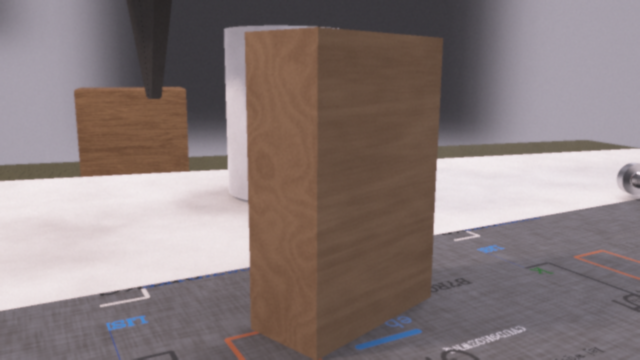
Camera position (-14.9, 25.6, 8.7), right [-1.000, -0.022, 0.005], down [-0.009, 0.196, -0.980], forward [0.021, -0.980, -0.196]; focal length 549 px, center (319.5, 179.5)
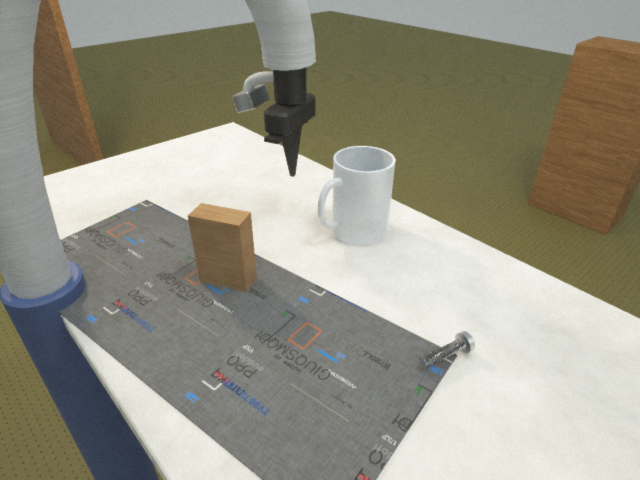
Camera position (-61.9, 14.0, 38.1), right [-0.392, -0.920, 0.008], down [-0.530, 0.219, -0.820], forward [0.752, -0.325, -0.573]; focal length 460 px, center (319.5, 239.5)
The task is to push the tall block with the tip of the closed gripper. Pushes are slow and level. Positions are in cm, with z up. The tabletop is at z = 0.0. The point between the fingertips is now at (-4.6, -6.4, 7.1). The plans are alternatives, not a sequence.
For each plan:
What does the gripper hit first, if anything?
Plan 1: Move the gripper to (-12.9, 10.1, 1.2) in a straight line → The tall block
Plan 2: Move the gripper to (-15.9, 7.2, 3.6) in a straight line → The tall block
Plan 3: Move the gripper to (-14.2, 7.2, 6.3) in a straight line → The tall block
